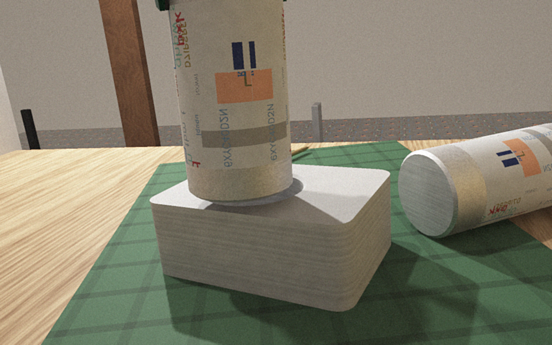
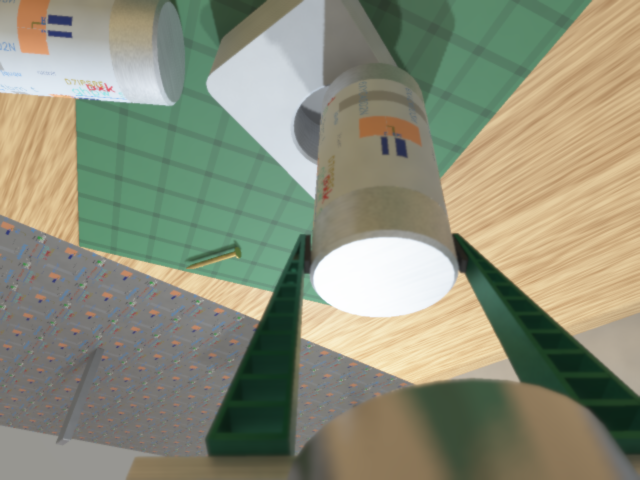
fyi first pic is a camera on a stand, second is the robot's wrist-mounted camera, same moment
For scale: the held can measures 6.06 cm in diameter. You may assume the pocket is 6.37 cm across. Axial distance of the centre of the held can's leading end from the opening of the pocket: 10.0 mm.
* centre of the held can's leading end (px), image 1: (241, 186)
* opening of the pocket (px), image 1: (254, 186)
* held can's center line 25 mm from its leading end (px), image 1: (237, 144)
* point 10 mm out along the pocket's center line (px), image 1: (252, 171)
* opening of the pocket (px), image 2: (341, 130)
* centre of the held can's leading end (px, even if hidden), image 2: (371, 109)
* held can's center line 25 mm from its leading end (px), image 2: (373, 134)
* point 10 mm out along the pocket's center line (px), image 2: (342, 139)
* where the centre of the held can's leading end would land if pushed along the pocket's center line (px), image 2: (370, 100)
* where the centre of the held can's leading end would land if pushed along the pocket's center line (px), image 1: (243, 202)
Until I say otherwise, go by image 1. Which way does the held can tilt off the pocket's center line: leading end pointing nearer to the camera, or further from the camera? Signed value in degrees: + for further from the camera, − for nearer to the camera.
-1.2
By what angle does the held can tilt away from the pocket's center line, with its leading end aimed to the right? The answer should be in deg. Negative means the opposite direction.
-1.5
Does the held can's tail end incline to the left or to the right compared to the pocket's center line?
right
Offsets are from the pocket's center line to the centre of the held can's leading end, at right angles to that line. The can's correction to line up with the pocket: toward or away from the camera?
Away
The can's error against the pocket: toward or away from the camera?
Toward
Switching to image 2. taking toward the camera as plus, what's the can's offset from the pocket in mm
+19 mm
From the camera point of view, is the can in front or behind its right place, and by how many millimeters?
In front, 19 mm
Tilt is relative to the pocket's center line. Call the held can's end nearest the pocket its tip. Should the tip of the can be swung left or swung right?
It should be swung left.
